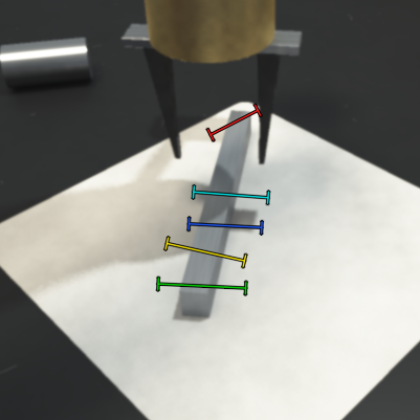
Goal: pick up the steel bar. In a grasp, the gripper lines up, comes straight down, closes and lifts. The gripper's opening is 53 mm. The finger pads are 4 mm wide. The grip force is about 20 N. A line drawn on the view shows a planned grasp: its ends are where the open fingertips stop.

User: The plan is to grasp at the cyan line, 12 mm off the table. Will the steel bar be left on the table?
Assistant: No.
